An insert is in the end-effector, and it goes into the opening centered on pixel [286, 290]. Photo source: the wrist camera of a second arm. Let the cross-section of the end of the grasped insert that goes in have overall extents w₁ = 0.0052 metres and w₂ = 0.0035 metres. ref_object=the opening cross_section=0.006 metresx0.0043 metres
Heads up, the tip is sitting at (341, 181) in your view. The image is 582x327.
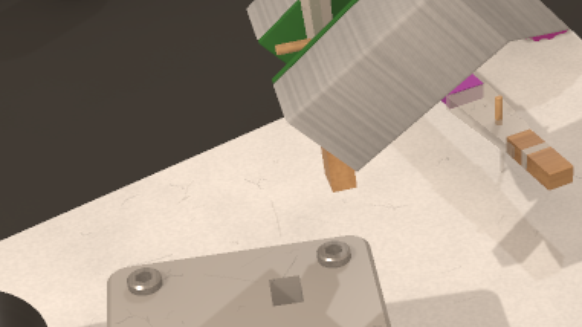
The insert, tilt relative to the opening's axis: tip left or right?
right
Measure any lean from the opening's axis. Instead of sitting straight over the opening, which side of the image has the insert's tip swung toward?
Right
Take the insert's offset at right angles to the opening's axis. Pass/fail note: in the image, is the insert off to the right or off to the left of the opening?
Off to the right
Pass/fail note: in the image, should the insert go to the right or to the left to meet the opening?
To the left
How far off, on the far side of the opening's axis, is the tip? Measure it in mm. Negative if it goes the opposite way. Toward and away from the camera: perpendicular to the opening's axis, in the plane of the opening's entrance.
13.2
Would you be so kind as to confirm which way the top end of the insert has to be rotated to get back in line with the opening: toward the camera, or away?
Toward
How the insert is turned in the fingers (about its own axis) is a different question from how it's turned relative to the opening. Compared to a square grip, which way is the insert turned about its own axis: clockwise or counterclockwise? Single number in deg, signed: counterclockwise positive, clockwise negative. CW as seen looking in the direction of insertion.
0
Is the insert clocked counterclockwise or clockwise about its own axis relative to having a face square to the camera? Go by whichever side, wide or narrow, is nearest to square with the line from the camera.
counterclockwise
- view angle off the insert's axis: 60°
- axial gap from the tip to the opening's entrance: 8.1 mm
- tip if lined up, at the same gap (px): (280, 243)
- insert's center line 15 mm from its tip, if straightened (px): (332, 90)
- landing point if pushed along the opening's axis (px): (345, 227)
